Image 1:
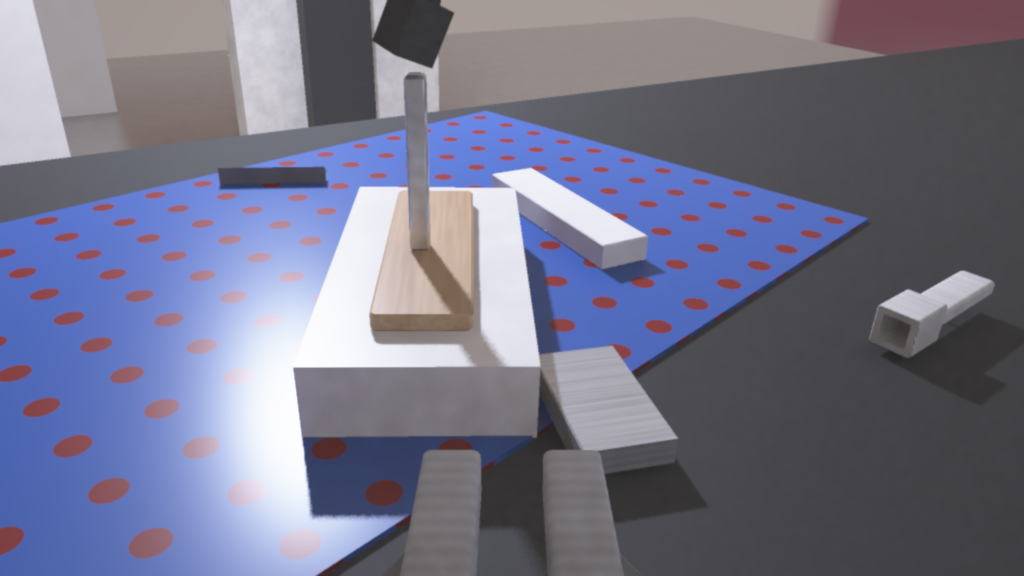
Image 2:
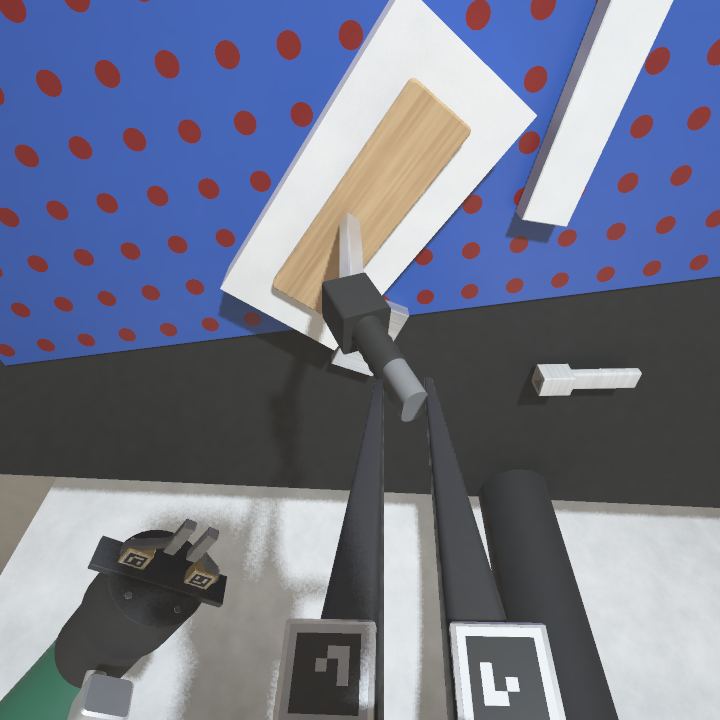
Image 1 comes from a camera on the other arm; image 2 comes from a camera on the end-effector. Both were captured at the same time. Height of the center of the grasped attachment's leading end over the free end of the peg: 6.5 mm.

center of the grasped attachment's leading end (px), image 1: (402, 54)
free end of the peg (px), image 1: (415, 73)
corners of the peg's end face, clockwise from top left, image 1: (407, 71), (423, 72), (422, 75), (406, 75)
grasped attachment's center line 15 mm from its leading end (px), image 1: (417, 14)
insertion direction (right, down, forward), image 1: [-0.03, 0.89, 0.46]
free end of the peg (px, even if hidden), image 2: (352, 292)
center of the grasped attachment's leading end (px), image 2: (343, 295)
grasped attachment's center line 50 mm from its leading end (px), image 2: (405, 392)
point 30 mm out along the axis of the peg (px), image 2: (354, 338)
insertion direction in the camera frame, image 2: [-0.03, -0.63, 0.77]
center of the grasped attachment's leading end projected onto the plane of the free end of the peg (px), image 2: (343, 286)
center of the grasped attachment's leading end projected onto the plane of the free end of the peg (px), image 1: (402, 73)
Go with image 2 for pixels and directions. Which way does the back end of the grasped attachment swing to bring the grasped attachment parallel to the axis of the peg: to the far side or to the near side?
near side
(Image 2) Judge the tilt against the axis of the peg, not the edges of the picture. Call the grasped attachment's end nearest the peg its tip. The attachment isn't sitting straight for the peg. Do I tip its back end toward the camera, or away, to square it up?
Toward
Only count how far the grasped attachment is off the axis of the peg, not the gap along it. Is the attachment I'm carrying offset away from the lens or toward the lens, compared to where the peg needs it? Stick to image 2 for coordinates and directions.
It's offset toward the lens.
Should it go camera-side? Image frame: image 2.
No.
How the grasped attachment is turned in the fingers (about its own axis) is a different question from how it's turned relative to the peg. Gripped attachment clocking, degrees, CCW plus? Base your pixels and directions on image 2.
-9°
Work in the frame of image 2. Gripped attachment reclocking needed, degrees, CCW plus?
+9°
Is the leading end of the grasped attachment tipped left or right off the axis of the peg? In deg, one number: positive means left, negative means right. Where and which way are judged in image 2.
22
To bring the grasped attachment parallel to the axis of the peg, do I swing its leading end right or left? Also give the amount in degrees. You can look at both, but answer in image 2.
right, 22°
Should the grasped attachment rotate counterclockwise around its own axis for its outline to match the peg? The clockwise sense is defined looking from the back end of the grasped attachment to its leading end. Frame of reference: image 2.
no
